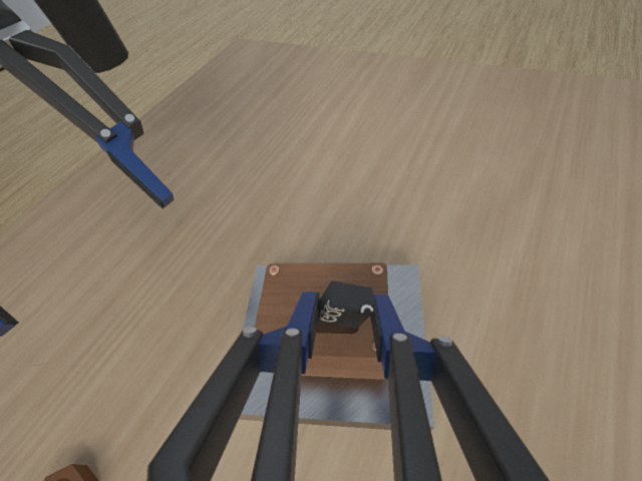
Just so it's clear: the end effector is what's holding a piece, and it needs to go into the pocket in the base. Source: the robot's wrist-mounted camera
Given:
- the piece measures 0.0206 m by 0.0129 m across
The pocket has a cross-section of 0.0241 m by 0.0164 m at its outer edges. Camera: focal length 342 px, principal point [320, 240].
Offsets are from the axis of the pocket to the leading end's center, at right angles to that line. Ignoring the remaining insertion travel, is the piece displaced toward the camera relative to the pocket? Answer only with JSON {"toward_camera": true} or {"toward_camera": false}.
{"toward_camera": true}

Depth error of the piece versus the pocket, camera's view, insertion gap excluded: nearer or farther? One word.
nearer

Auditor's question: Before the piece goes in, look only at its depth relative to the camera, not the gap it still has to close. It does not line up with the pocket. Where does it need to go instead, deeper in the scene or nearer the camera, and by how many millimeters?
Deeper in the scene, 3 mm

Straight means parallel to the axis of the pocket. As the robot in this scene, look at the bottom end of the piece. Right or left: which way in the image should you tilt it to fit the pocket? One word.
right

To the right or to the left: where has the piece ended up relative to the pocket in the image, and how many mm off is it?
To the right, 2 mm

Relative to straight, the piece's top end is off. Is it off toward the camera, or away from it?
toward

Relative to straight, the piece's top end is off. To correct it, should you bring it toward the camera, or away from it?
away

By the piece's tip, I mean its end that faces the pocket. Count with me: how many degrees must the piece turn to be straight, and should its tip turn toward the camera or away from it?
6 degrees, toward the camera.
